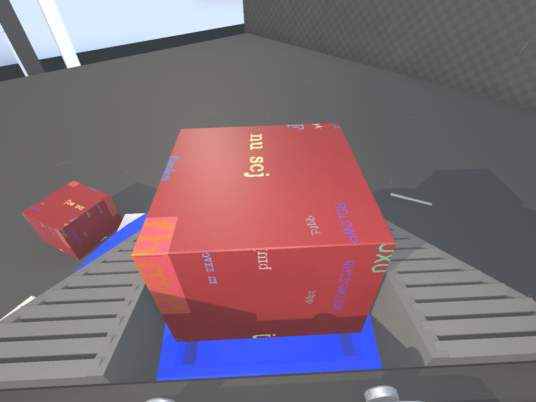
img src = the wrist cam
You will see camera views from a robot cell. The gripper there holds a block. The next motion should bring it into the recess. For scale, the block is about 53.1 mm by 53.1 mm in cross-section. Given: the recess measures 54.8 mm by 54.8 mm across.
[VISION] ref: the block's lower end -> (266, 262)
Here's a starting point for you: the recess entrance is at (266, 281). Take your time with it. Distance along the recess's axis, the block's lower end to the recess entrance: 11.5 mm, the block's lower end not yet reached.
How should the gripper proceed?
It's lined up and straight, so slide it straight in.

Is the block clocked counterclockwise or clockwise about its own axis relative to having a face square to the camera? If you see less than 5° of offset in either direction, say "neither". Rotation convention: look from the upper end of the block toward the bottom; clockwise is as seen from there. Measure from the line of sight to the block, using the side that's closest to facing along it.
neither
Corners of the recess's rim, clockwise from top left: (203, 231), (325, 226), (357, 353), (181, 362)
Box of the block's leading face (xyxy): [176, 208, 360, 342]
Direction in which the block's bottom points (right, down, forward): [0.02, 0.75, 0.66]
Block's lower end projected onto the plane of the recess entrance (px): (266, 281)
